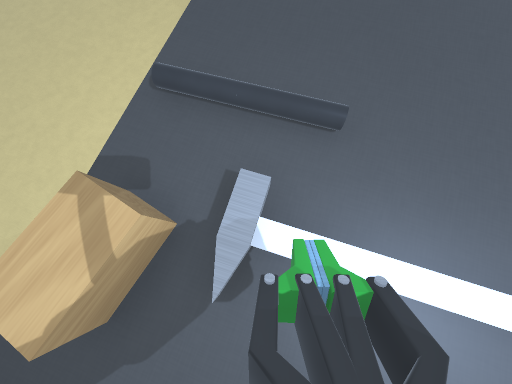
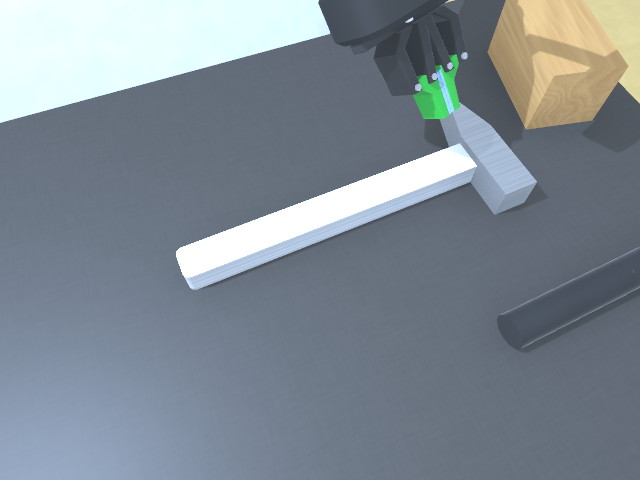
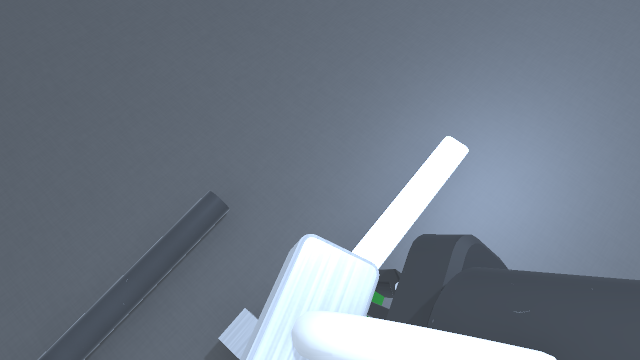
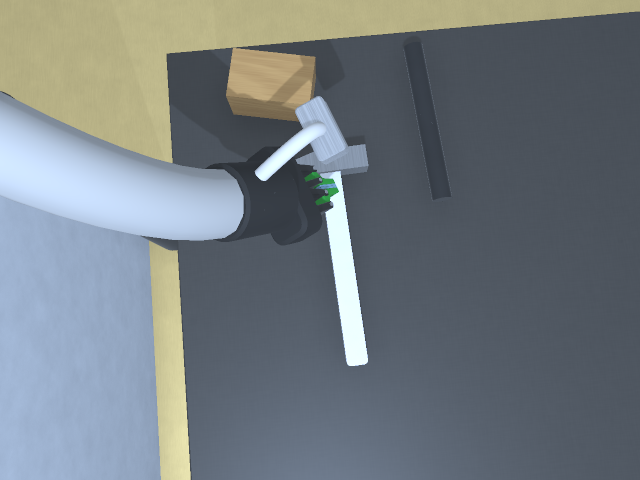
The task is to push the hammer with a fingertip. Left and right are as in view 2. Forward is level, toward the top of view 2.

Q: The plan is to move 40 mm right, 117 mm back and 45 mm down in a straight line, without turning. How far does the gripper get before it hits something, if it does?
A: All the way
